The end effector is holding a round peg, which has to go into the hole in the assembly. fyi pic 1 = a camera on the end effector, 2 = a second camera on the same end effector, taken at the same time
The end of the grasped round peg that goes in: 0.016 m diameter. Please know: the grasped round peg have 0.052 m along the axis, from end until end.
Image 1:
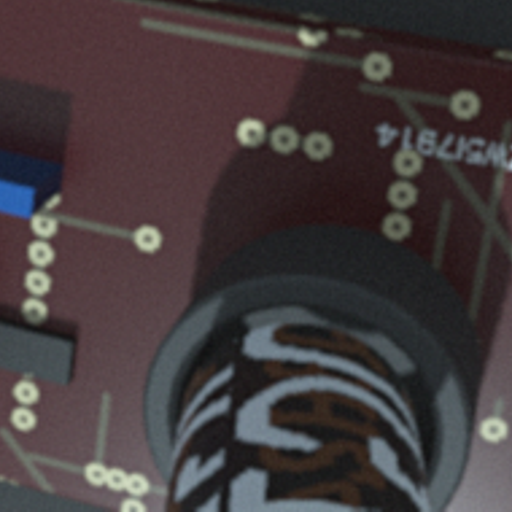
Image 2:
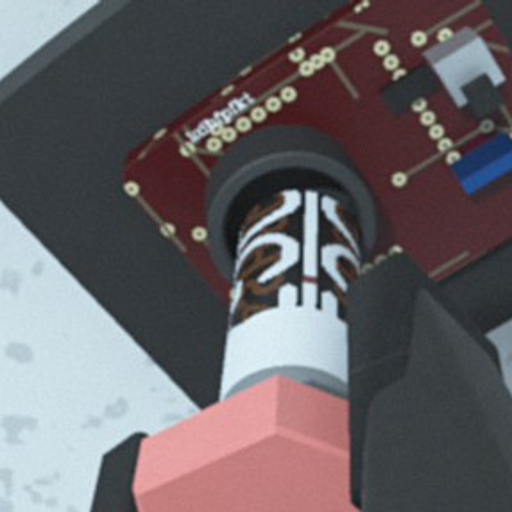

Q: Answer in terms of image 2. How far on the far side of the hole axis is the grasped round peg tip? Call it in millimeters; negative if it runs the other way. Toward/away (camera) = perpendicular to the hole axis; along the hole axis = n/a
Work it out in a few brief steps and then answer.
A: Image 2: tip at [299, 241], hole at [292, 232]
Image 1: tip at [297, 427], hole at [303, 429]
Let g be the gap along the axis, d the offset away from image 2's camera, and s the offset to the right in image 2
s ≈ 0.6 mm
In image 2 it looks 1.4 mm out along the axis: 0.44 g + 0.9 d = 1.4
In image 1 it looks 0.0 mm out along the axis: 0.47 g - 0.87 d - 0.16 s = 0.0
Solving: g = 1.6 mm, d = 0.8 mm
Final answer: +0.8
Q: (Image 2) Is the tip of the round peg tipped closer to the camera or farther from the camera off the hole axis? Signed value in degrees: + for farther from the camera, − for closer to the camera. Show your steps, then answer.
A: Tip at [299, 241]
30 mm back along its center line: [293, 389]
If it were straight, that would be at [329, 360]
The difference has a component of 21.8 px farther from the camera
At about 7.39 px/mm, that's 21.8 / 7.39 = 2.9 mm
Its tail end leans asin(2.9 / 30) = 6° that way, so its tip points closer to the camera
Final answer: -6
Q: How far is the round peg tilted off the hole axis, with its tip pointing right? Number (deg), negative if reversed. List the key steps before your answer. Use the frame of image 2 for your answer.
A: Tip at [299, 241]
30 mm back along its center line: [293, 389]
If it were straight, that would be at [329, 360]
The difference has a component of 41.7 px left
At about 9.03 px/mm, that's 41.7 / 9.03 = 4.6 mm
Its tail end leans asin(4.6 / 30) = 9° that way, so its tip points right
Final answer: +9
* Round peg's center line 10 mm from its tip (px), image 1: [297, 495]
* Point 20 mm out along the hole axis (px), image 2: [310, 303]
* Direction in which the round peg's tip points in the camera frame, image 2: [0.06, -0.74, 0.67]
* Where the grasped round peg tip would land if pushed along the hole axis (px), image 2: [298, 236]
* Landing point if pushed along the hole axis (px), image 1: [301, 417]
